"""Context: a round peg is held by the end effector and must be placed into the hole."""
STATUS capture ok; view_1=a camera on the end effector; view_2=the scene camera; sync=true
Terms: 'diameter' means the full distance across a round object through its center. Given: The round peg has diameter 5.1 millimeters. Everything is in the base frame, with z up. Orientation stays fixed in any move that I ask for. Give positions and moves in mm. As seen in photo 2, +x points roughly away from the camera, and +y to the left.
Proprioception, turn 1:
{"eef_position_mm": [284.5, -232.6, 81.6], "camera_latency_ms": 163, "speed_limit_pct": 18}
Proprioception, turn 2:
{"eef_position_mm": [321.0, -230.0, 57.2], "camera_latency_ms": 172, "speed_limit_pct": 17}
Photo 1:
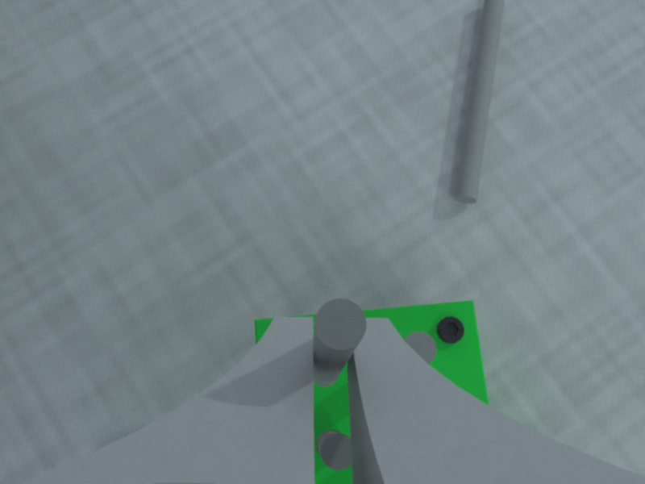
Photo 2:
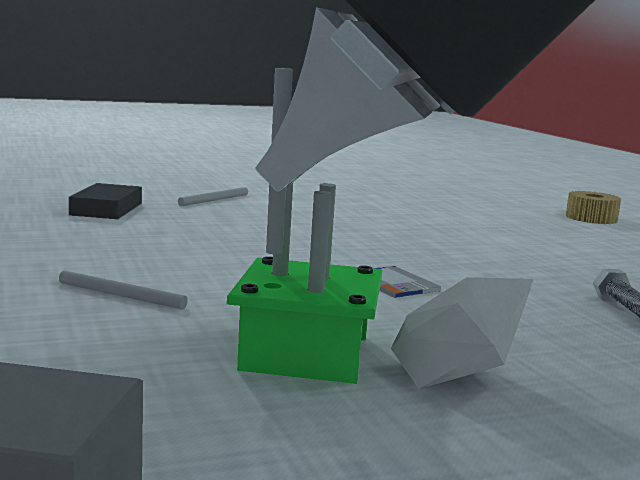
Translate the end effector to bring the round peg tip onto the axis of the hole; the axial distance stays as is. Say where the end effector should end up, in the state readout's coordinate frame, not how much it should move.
[320.9, -230.0, 57.2]

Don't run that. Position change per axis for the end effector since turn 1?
[36.5, 2.6, -24.4]

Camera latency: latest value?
172 ms
